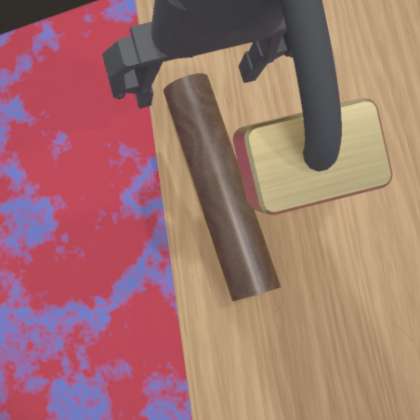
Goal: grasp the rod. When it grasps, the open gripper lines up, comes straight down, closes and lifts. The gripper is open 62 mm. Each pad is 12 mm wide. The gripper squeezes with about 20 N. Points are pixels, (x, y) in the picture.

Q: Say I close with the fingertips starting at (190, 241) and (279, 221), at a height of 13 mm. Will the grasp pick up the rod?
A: Yes
